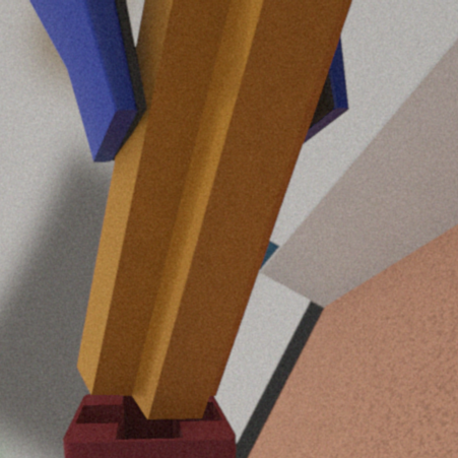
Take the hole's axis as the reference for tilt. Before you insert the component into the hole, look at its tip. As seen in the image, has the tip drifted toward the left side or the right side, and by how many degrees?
The left side, 15 degrees
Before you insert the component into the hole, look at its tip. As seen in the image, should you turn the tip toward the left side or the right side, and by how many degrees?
The right side, 15 degrees
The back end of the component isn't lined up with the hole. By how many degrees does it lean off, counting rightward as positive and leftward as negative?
+15°
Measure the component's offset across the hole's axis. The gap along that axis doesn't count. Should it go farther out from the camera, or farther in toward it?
Farther in toward the camera, 6.2 mm.
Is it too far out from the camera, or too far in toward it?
Too far out from the camera, 6.2 mm.
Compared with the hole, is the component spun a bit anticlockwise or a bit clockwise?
anticlockwise
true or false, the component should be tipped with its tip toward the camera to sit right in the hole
true
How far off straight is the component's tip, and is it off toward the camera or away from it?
12°, away from the camera
